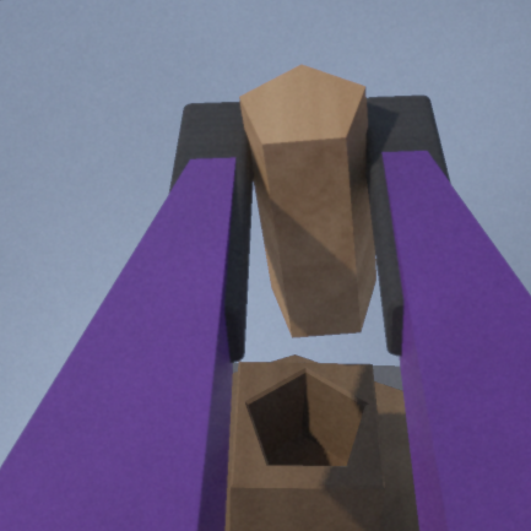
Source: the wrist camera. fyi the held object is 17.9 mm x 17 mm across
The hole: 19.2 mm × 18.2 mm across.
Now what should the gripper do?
Tilt the held object's rear end 7° right and 8° away from the camera, pivoting on its leading end. Shift the held object 1.3 mm left and 13.9 mm toward the camera. Then guide it straight in.

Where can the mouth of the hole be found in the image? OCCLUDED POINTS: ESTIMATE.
[307, 419]

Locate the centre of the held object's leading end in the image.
[324, 297]

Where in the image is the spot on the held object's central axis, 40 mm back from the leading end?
[303, 112]

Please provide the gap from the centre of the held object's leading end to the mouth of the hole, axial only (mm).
13.2 mm

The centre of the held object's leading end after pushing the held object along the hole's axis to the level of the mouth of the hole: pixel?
[320, 353]
